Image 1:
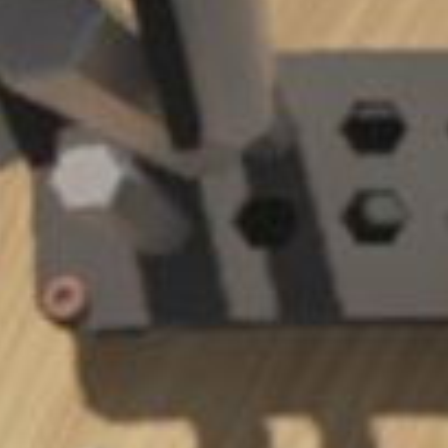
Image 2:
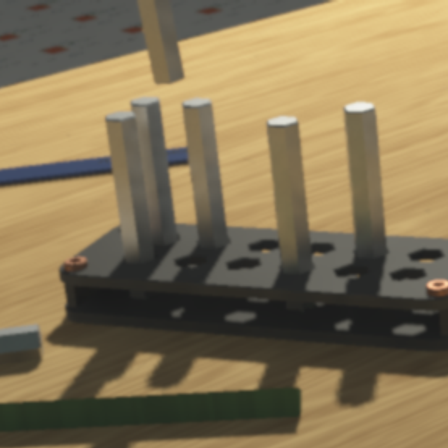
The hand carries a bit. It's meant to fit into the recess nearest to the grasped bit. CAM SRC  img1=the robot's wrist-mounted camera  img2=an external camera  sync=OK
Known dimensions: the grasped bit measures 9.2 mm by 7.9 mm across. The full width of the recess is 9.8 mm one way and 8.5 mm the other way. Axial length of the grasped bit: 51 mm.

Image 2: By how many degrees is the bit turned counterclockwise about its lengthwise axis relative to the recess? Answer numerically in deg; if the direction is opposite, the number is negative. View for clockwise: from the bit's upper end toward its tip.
1
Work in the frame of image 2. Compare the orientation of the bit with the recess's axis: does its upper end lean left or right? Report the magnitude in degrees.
left, 4°
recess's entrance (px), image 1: [266, 221]
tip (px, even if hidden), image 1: [208, 140]
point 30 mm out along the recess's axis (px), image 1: [235, 182]
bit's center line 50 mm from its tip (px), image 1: [38, 23]
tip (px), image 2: [169, 79]
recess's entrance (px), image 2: [191, 260]
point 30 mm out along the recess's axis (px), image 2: [177, 153]
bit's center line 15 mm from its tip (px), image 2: [158, 23]
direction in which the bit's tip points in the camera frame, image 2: [0.14, 0.88, 0.45]
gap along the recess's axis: 49.4 mm
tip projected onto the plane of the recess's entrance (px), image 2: [192, 259]
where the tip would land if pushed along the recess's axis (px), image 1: [265, 216]
